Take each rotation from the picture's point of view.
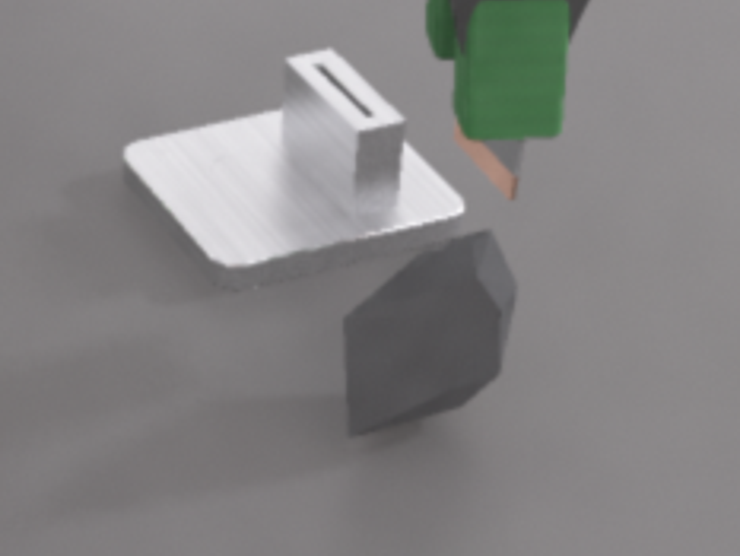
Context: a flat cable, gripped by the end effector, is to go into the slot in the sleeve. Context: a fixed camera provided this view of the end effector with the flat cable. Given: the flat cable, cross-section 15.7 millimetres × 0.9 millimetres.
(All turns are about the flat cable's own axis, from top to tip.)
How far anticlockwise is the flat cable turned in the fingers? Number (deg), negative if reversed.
21.4

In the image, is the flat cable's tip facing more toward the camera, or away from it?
Away

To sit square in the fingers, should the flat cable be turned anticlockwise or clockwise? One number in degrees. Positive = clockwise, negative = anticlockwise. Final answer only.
21.4
